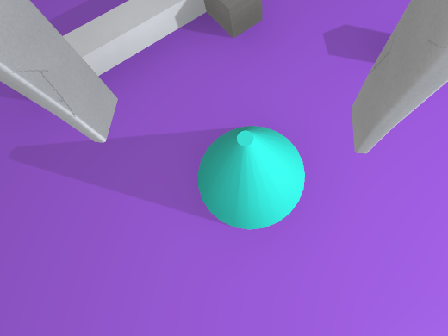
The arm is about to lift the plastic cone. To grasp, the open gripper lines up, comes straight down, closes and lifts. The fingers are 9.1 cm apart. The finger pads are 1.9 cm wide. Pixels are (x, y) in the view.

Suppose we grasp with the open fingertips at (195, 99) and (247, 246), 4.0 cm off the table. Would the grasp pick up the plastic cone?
No
